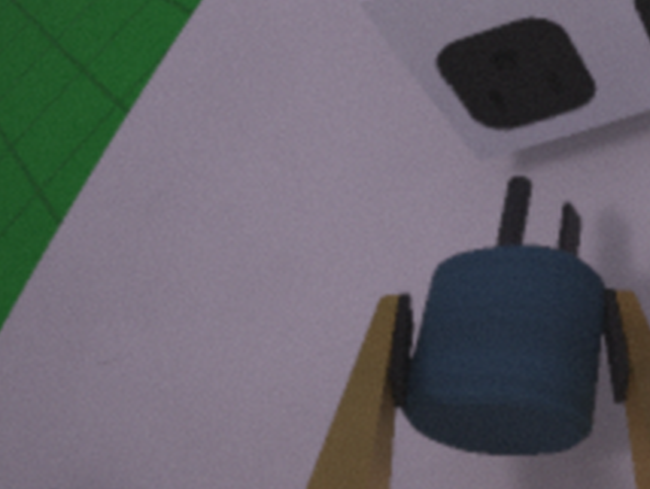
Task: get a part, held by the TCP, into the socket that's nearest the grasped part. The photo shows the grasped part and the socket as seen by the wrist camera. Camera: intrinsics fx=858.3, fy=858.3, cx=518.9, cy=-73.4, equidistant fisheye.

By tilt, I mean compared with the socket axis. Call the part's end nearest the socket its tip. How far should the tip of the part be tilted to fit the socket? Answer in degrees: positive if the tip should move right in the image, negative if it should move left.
-9.7°

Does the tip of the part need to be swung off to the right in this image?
No.

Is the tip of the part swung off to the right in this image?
Yes.

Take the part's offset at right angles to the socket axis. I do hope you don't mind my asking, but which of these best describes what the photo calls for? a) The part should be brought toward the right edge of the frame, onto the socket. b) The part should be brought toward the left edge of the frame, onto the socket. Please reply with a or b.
b

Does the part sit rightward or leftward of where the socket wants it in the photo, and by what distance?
Rightward, 1.9 mm

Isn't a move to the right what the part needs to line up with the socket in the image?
No

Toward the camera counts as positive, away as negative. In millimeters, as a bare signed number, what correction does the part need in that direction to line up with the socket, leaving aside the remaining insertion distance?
12.2

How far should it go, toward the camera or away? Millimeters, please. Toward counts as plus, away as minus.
+12.2 mm

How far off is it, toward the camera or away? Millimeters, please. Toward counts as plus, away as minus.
-12.2 mm

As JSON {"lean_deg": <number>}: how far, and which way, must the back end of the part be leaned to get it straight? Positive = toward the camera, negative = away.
{"lean_deg": -2.2}

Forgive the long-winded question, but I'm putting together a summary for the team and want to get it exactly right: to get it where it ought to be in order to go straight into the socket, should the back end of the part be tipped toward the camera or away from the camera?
Away
